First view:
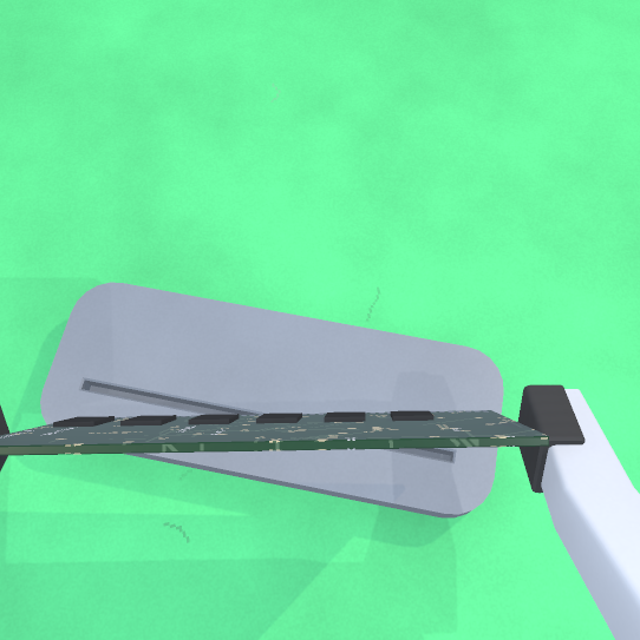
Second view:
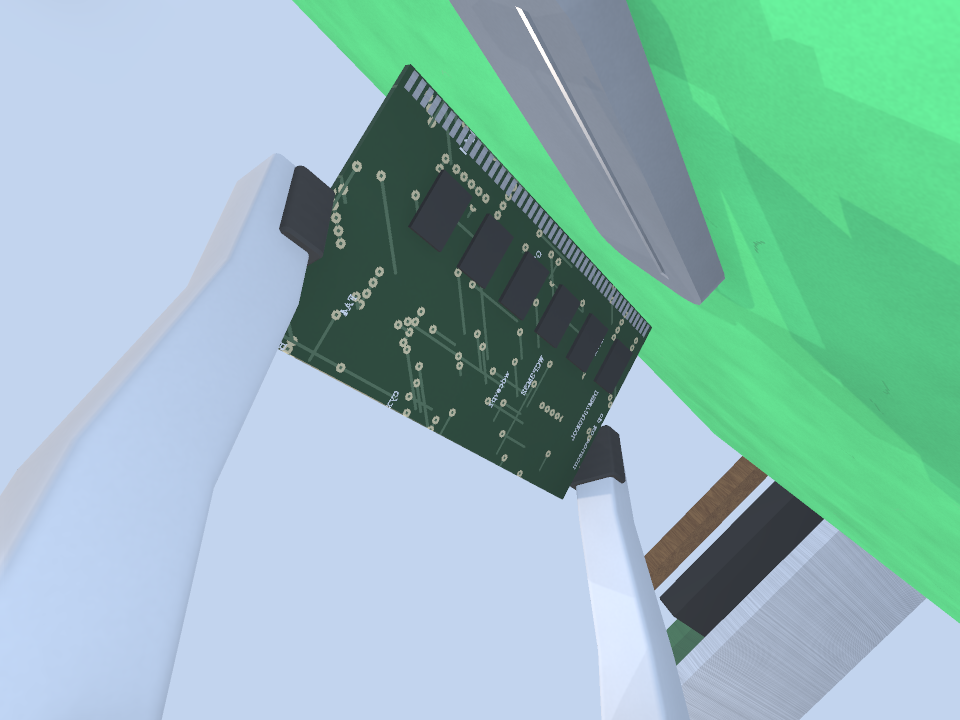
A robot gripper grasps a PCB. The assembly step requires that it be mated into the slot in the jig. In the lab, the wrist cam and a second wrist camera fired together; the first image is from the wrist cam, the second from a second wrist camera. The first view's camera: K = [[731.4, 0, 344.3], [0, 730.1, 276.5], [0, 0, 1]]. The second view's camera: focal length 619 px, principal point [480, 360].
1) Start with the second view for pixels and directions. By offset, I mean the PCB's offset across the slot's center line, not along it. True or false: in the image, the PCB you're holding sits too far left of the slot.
True

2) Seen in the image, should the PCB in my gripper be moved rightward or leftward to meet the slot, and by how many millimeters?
Rightward, 2.4 mm

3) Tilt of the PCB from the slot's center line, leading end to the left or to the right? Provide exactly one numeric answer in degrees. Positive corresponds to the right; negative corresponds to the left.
-13

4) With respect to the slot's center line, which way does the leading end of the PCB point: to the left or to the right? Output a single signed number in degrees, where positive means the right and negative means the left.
-13

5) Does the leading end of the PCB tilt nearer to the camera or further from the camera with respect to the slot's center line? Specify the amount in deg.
further, 12°

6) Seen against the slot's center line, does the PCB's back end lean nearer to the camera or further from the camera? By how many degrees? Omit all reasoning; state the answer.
nearer, 12°

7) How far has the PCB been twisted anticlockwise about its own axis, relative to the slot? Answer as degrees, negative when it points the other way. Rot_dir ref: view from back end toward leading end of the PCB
12

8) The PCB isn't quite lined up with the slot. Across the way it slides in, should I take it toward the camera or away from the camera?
away

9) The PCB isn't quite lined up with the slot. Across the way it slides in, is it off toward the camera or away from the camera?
toward
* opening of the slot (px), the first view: [264, 419]
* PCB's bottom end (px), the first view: [283, 417]
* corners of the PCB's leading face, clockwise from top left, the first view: [87, 417], [480, 410], [480, 417], [87, 424]
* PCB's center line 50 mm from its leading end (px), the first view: [251, 443]
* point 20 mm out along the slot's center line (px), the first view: [256, 400]
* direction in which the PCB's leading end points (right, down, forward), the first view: [0.02, 0.10, 0.99]
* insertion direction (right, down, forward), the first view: [-0.01, 0.40, 0.92]
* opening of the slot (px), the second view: [613, 180]
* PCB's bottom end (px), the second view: [557, 225]
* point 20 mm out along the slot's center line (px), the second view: [554, 244]
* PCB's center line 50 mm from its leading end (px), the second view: [449, 421]
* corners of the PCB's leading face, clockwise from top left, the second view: [415, 74], [420, 74], [648, 322], [643, 321]
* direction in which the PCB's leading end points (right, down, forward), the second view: [0.48, -0.87, 0.12]
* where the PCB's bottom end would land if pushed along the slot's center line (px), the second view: [610, 167]
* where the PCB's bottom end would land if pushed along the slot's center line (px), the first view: [287, 432]

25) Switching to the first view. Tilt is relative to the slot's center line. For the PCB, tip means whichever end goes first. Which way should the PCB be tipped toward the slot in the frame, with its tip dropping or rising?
dropping
